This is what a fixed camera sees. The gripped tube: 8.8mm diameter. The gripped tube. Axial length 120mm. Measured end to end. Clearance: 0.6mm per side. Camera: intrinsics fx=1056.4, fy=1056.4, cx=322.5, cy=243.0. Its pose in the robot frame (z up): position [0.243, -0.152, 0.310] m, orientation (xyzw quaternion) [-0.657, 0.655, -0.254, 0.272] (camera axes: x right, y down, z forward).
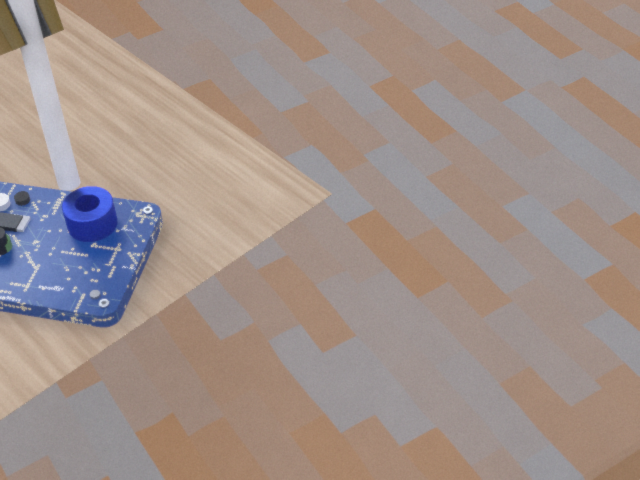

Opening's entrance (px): [87, 203]
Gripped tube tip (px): [69, 184]
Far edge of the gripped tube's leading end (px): [67, 178]
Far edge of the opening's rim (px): [85, 194]
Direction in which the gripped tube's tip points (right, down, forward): [0.06, 0.76, 0.64]
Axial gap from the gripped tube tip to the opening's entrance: 0.4 cm
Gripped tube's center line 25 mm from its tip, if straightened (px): [56, 136]

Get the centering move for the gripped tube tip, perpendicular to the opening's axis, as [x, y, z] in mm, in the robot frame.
[-6.9, -7.6, 0.0]

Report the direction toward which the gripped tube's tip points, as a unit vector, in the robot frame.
[-0.11, -0.04, -0.99]

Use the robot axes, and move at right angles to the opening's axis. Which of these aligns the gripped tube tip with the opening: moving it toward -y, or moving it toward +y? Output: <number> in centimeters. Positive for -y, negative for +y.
0.8

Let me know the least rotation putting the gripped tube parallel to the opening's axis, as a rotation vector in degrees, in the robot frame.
[2, -6, 0]

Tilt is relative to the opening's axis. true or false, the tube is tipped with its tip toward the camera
true

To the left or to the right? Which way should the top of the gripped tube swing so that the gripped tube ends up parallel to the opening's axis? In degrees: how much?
0 degrees

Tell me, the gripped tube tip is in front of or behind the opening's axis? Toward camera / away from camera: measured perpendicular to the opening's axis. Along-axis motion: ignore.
Behind

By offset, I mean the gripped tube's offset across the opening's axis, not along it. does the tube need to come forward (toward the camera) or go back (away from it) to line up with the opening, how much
forward, 9 mm
